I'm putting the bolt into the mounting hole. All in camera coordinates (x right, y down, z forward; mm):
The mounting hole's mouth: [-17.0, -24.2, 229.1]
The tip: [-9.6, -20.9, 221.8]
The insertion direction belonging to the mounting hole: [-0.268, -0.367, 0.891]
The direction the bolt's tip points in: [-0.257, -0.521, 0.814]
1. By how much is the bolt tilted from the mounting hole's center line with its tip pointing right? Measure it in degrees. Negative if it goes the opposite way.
0
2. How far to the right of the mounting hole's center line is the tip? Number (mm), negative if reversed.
5.0
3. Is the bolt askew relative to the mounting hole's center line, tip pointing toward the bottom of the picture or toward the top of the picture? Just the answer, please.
Up
